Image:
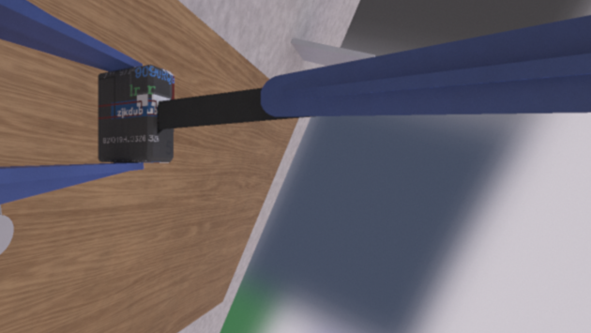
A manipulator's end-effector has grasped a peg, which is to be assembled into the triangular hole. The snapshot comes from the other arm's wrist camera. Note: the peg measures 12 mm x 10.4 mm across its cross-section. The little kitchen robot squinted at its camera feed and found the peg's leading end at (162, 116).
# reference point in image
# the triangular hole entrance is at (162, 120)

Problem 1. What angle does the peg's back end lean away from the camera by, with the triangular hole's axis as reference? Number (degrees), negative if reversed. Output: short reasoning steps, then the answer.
Tip at (162, 116)
30 mm back along its center line: (228, 109)
If it were straight, that would be at (227, 110)
The difference has a component of 1.1 px farther from the camera
At about 1.06 px/mm, that's 1.1 / 1.06 = 1.0 mm
Its back end leans asin(1.0 / 30) = 2° that way, so its tip points closer to the camera
Final answer: 2

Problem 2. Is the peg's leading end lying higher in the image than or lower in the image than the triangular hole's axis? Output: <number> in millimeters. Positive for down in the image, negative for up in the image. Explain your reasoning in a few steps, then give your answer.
Tip at (162, 116), triangular hole at (162, 120)
Gap along the axis ≈ 0.6 mm
Pushed straight in, it lands at (161, 116)
Its miss has a component of 3.7 px up in the image
Scale that way ≈ 2.35 px/mm
Offset = 3.7 / 2.35 = 1.6 mm
Final answer: -1.6
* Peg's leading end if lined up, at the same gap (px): (163, 119)
